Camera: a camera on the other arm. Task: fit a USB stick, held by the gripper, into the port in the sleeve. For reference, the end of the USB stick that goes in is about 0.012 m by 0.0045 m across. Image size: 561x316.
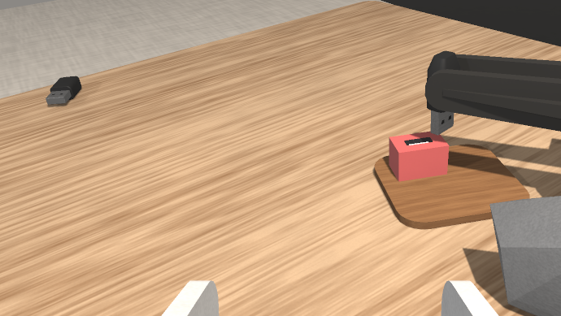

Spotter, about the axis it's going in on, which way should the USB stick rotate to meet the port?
Clockwise
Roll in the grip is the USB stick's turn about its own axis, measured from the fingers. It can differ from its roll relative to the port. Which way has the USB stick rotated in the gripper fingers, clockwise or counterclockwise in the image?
Clockwise
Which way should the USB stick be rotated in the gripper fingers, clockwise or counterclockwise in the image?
Counterclockwise
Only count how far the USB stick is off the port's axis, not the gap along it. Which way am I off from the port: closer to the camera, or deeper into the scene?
Deeper into the scene.
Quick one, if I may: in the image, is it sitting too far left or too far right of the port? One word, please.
right
